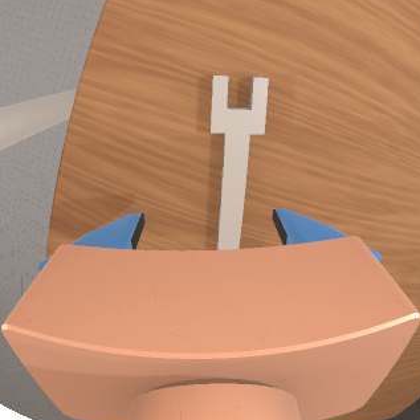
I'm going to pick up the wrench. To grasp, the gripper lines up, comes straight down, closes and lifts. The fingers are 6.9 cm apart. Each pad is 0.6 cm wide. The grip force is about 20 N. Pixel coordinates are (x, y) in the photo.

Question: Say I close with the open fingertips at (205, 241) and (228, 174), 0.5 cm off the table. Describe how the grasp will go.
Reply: A finger hits the wrench on the way in.
